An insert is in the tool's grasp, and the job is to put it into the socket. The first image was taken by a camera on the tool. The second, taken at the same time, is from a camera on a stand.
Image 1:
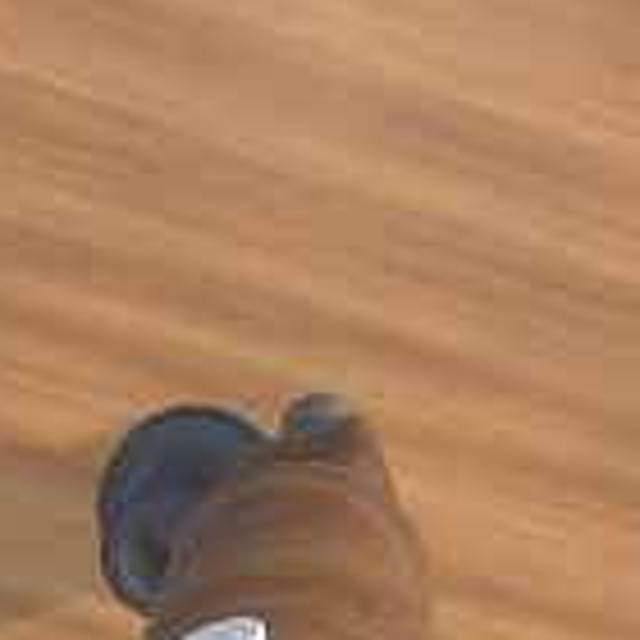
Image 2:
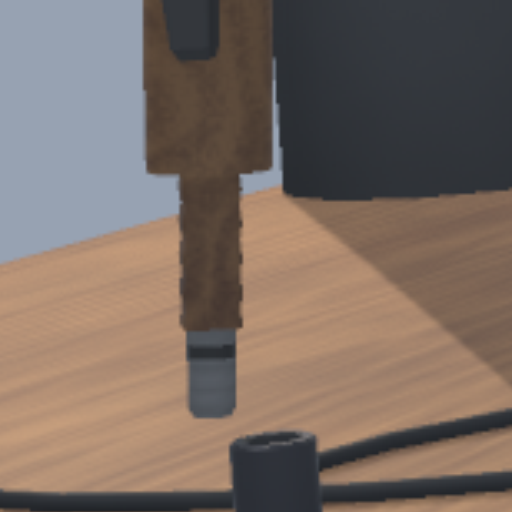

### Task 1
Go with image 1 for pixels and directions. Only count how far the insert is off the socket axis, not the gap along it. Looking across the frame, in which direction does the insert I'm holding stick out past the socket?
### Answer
To the right.
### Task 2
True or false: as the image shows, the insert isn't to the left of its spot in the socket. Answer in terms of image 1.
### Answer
True
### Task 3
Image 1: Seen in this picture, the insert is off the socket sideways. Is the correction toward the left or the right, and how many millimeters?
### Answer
Toward the left, 7 mm
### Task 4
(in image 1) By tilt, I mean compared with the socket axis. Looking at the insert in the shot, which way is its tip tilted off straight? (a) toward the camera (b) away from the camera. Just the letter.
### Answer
a
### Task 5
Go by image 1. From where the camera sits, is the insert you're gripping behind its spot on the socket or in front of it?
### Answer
In front
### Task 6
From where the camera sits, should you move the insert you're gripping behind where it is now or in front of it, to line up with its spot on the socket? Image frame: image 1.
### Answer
Behind
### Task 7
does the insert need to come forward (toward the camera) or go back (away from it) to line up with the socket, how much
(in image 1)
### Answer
back, 12 mm
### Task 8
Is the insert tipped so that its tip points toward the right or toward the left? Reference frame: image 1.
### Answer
Its tip points toward the left.
